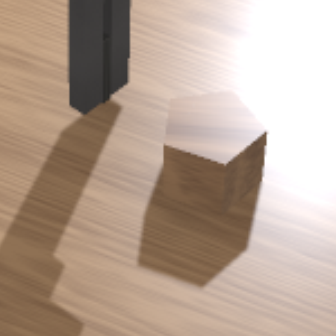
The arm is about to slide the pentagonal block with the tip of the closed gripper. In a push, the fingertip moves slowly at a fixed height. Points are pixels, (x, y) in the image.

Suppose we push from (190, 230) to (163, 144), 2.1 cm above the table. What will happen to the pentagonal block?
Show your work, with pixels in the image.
In the image, it goes mostly up.
The center of mass is at (210, 151). Projected to the push's height, it's at (210, 140).
The push's line passes left of the center of mass.
Pushing up, left of the center of mass, turns it clockwise.
Answer: It slides, and turns clockwise by about 35° (seen from above).
